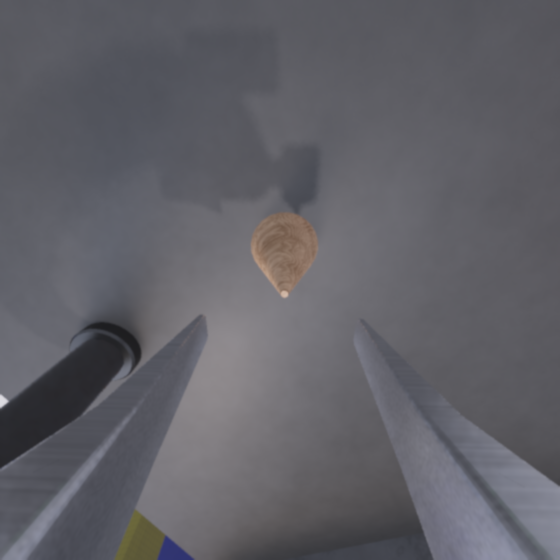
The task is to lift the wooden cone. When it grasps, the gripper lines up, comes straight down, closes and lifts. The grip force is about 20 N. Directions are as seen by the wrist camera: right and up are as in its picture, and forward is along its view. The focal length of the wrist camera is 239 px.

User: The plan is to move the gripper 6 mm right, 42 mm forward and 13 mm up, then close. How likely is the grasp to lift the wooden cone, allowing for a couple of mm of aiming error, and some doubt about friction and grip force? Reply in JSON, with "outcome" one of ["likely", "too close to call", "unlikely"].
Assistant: {"outcome": "unlikely"}

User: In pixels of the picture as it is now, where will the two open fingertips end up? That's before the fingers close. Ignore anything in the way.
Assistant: (233, 295) and (344, 298)

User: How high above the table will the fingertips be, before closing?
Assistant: 136 mm

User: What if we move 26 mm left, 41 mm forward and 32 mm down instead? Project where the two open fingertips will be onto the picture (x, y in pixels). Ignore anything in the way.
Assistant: (187, 361) and (297, 364)

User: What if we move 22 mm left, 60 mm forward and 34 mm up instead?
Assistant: (202, 266) and (301, 269)

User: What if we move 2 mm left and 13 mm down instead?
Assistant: (203, 350) and (352, 354)

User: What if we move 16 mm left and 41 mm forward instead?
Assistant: (201, 314) and (312, 317)

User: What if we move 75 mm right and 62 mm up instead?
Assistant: (352, 206) and (501, 209)

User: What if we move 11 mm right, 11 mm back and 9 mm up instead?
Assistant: (223, 312) and (386, 316)

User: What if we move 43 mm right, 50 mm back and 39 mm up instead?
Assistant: (297, 228) and (550, 234)

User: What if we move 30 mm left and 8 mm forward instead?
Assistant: (156, 323) and (294, 326)
